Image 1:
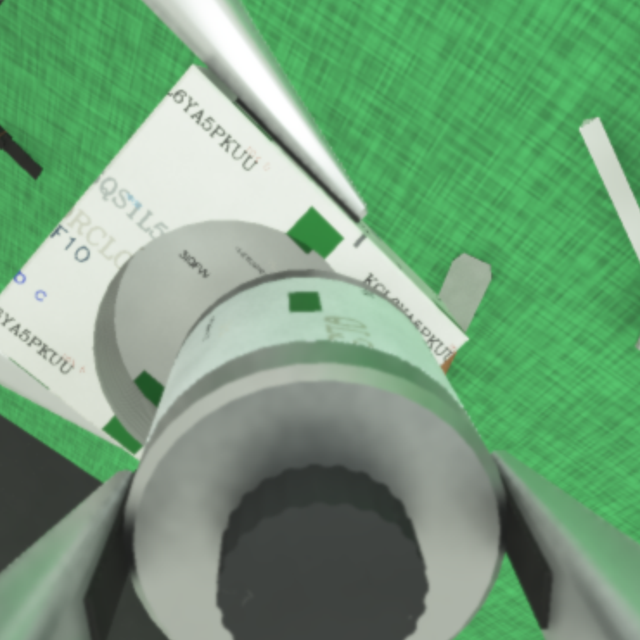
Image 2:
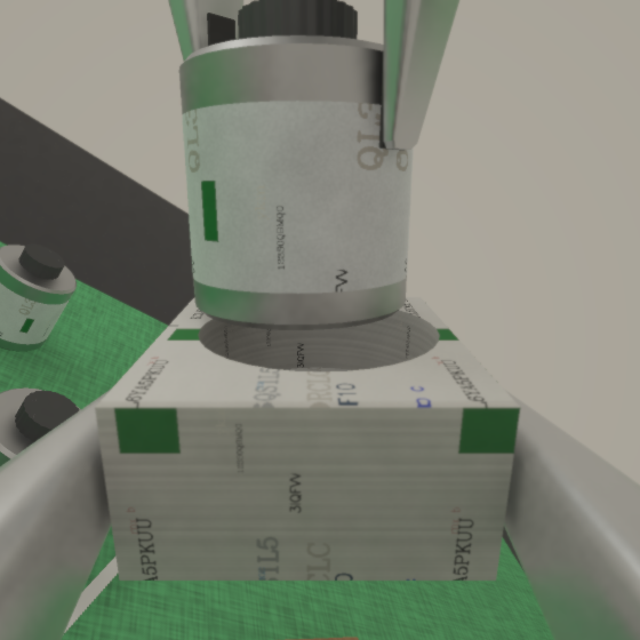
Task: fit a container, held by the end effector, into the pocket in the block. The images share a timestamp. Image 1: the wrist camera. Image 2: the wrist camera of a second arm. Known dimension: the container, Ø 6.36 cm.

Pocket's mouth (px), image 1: (230,356)
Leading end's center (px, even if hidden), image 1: (304,397)
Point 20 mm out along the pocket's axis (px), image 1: (223,386)
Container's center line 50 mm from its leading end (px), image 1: (314,500)
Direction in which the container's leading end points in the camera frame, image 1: [-0.05, -0.39, 0.92]
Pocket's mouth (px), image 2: (318,328)
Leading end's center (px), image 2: (300,304)
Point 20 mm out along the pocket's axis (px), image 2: (318,255)
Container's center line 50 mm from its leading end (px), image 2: (298,130)
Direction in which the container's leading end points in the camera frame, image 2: [0.01, 0.96, 0.29]
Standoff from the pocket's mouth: 0.002 m
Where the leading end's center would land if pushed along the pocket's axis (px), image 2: (300,310)
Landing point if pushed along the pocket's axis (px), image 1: (304,394)

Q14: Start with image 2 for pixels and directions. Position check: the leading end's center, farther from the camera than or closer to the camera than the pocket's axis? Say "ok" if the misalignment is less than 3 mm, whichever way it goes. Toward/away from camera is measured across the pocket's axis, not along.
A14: Farther

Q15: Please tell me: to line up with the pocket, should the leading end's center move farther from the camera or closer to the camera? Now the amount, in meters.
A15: Closer, 0.019 m

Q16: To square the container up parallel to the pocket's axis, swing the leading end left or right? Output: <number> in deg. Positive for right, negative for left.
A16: 0

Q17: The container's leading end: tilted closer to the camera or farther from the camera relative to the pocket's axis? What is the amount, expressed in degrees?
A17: Closer, 1°

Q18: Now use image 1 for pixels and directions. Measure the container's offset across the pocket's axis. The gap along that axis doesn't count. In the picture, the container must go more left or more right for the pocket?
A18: More left

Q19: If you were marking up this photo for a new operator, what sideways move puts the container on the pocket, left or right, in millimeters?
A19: Left, 18 mm
